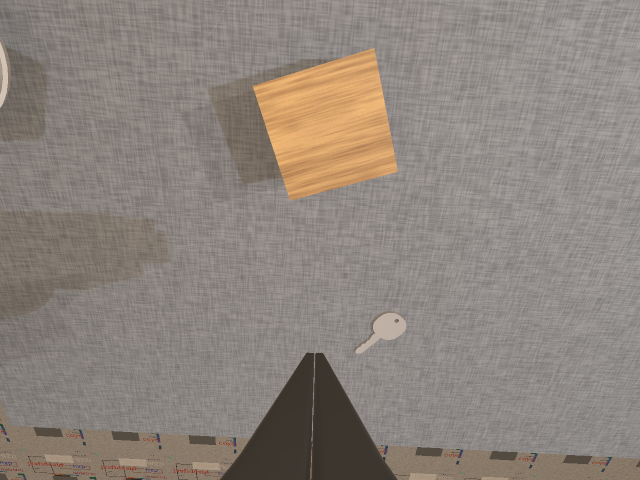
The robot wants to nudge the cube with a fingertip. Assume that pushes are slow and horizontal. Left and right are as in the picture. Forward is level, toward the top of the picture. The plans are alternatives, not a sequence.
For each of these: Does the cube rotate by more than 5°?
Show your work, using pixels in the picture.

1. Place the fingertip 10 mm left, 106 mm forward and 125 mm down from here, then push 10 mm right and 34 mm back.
Center of mass: (327, 124)
Path: (298, 11) to (317, 87)
The line of the push goes through the center of mass.
That leaves almost no lever to turn it.
Answer: No

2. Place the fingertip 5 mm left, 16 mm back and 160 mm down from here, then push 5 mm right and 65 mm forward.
Center of mass: (327, 124)
Path: (312, 220) to (319, 126)
Looking along the push, its line passes 5 mm left of the center of mass.
Pushing on the left turns it clockwise.
Answer: Yes

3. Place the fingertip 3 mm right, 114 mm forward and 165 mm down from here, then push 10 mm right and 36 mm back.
Center of mass: (327, 124)
Path: (325, 10) to (341, 78)
Looking along the push, its line passes 15 mm left of the center of mass.
Pushing on the left turns it clockwise.
Answer: Yes
